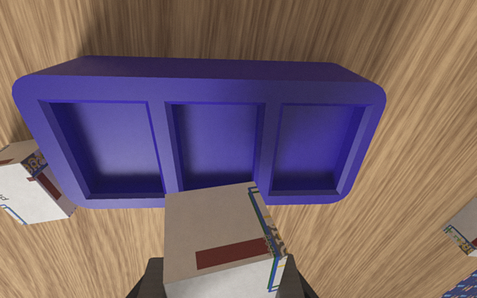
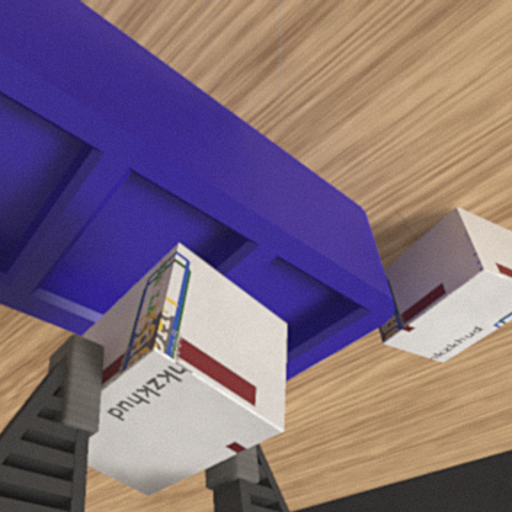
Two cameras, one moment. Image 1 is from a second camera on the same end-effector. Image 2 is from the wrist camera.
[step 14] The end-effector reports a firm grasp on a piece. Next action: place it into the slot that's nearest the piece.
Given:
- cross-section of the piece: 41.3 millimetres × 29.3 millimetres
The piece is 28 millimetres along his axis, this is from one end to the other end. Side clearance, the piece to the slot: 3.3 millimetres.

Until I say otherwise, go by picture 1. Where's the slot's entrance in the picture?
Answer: [217, 156]
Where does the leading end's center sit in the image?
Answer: [213, 227]
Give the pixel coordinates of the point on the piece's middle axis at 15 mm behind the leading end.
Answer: [220, 265]
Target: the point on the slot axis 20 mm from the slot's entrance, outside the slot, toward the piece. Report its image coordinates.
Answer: [215, 185]
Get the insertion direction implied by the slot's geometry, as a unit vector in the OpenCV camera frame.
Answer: [-0.07, -0.54, 0.84]
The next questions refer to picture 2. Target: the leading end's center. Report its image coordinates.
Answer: [172, 334]
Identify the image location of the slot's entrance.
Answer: [138, 271]
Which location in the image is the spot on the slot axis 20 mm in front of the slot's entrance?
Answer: [137, 330]
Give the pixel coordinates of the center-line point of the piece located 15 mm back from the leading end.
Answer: [161, 385]
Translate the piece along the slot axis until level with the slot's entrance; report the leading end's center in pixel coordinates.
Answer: [170, 243]
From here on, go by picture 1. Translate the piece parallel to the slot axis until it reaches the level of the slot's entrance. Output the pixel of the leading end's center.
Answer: [216, 178]
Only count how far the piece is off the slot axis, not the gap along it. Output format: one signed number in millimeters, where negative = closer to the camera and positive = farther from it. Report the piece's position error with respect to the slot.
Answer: 13
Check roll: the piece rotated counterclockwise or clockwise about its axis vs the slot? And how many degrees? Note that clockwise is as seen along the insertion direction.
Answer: 1° clockwise
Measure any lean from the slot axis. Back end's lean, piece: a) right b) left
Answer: a
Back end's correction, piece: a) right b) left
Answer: b
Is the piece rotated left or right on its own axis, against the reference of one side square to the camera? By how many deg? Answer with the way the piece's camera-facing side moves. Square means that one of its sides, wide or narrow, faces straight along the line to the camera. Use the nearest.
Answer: 6° right
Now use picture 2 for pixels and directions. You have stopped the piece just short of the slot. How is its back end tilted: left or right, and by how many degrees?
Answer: Left, 10°
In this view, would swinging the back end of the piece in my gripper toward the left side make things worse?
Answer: Yes
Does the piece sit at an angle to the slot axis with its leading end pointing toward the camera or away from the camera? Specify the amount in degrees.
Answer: 7° away
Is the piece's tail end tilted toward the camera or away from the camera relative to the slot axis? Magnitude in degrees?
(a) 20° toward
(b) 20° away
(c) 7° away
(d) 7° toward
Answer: d
